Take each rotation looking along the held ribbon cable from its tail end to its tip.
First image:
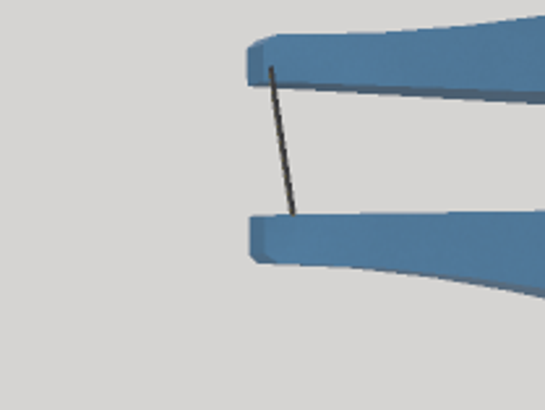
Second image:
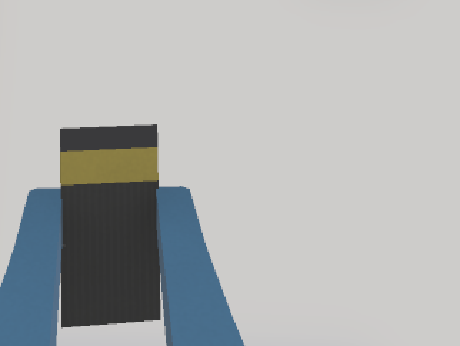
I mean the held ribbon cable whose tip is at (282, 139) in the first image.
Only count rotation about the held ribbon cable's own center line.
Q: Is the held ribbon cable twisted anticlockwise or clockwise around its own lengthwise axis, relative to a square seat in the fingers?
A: Clockwise
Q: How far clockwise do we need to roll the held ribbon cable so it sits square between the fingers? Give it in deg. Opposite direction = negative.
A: -8
